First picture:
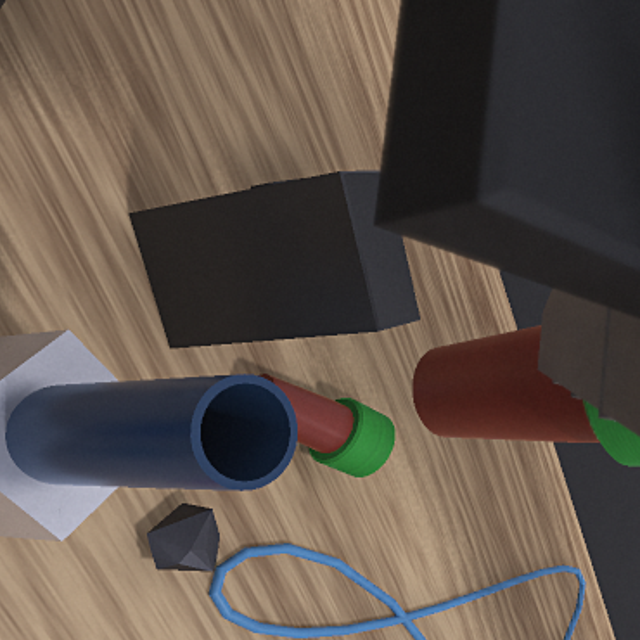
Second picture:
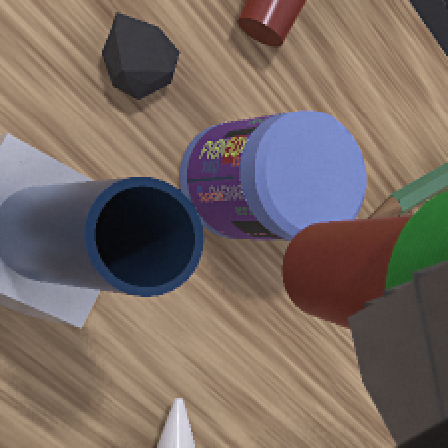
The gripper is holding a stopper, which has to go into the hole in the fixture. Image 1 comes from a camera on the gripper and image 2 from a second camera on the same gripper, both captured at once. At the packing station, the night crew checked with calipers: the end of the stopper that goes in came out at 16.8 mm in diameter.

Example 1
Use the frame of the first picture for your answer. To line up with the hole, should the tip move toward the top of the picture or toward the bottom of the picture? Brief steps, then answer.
Tip at (444, 392), hole at (247, 432)
Gap along the axis ≈ 48.0 mm
Pushed straight in, it lands at (225, 400)
Its miss has a component of 32.3 px toward the top of the picture
Scale that way ≈ 5.73 px/mm
Offset = 32.3 / 5.73 = 5.6 mm
Final answer: Down

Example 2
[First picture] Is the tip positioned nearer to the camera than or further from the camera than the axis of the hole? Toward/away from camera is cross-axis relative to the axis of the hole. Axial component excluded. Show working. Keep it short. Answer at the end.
The first picture: tip at (444, 392), hole at (247, 432)
The second picture: tip at (324, 269), hole at (146, 237)
Let g be the gap along the axis, d the offset away from the first picture's camera, and s the offset downward in the first picture
s ≈ -5.6 mm
In the first picture it looks 25.4 mm out along the axis: 0.6 g + 0.8 d + 0.02 s = 25.4
In the second picture it looks 23.0 mm out along the axis: 0.37 g - 0.87 d - 0.34 s = 23.0
Solving: g = 47.8 mm, d = -3.9 mm
Final answer: Nearer

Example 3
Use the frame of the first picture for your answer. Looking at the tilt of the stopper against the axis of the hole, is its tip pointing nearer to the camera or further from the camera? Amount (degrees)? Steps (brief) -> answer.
If it were straight, the stopper would be seen about 49° from end-on
It's seen about 49° from end-on
Its back end leans 49 - 49 = 0°
Final answer: 0 degrees
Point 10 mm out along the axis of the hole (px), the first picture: (287, 431)
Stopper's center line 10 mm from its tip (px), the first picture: (500, 387)
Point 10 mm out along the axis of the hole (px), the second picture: (170, 237)
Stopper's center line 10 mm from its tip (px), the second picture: (365, 275)
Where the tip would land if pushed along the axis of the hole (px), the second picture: (179, 259)

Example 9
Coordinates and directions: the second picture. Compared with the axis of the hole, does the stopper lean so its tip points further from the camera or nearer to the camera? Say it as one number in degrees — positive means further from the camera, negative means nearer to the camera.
-1
